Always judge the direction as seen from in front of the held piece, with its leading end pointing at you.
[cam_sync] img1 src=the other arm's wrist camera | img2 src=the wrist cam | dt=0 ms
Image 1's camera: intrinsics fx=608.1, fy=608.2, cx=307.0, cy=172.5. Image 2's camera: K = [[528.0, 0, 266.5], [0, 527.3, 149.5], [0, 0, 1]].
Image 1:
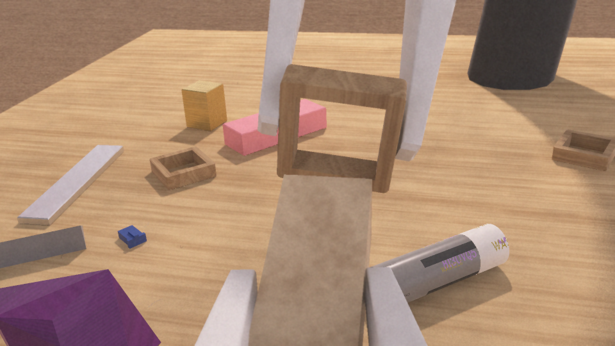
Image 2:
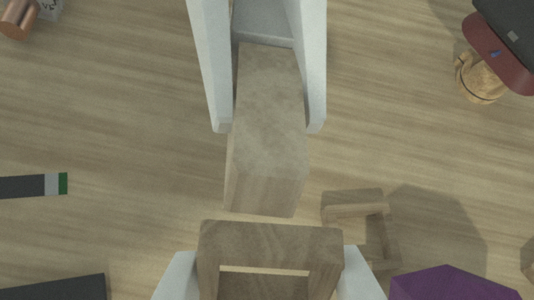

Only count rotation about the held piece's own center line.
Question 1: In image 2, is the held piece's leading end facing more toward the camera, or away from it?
away
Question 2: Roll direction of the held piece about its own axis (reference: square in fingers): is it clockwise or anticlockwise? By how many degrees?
6° anticlockwise
